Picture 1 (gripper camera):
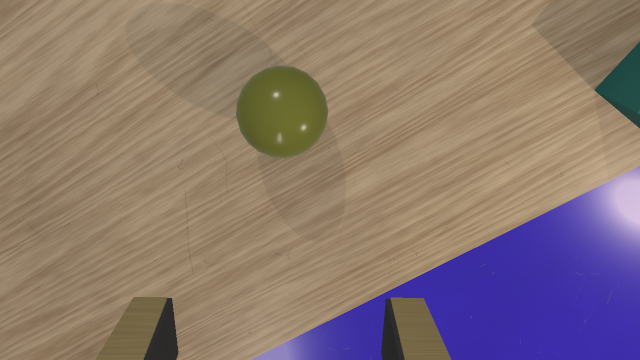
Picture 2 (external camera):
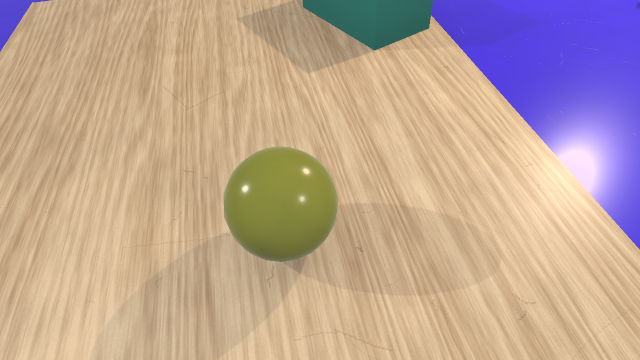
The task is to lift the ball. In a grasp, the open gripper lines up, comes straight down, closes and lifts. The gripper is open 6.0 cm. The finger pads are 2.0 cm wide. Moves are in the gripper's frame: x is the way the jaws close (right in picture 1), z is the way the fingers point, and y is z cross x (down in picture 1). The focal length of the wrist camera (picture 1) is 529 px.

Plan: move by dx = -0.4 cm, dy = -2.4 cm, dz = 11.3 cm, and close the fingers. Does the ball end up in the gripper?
No.

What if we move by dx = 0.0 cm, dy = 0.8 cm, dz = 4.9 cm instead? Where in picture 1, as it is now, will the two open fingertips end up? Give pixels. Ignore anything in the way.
[206, 255] and [364, 256]

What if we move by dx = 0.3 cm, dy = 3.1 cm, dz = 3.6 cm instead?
[211, 329] and [371, 329]

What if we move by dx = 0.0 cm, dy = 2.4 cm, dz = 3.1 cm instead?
[200, 321] and [367, 321]

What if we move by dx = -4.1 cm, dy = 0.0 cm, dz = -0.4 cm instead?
[25, 335] and [241, 335]

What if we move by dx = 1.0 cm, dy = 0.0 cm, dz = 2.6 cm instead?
[223, 274] and [402, 275]

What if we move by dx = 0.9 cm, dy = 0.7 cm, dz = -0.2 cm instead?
[207, 347] and [412, 347]
